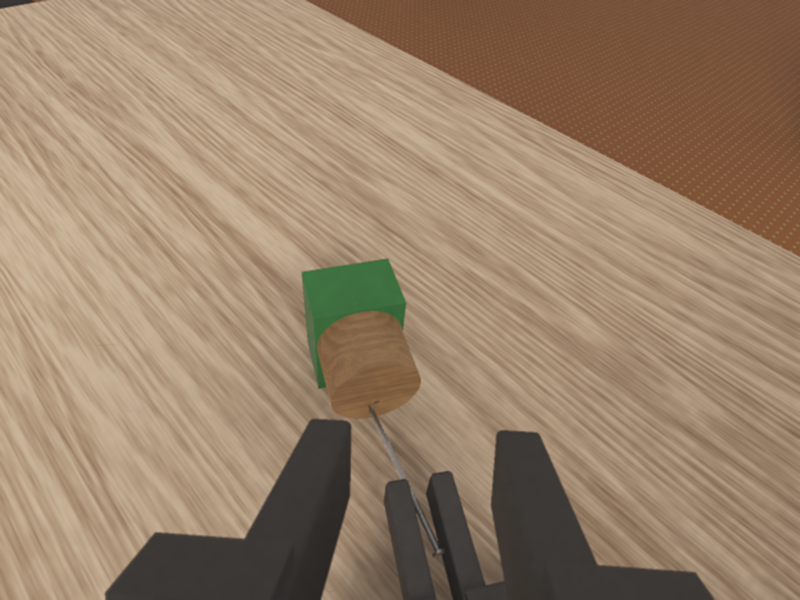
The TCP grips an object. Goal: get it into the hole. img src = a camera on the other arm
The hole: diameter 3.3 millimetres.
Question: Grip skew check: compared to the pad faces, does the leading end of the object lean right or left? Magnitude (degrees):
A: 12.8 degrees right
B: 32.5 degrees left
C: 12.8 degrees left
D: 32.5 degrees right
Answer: C
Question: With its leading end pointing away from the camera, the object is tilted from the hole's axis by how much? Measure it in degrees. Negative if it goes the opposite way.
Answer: -2.6
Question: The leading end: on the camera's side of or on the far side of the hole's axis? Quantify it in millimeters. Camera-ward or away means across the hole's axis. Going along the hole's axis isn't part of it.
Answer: camera's side, 2.3 mm
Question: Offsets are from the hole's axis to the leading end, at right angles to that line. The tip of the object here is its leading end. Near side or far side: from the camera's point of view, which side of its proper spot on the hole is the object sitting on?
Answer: Near side
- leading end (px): (368, 405)
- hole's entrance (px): (377, 402)
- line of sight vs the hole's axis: 60.9 degrees
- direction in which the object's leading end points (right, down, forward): [-0.42, -0.70, 0.57]
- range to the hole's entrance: 26.6 cm
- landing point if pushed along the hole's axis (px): (368, 403)
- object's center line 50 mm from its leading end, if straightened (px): (398, 503)
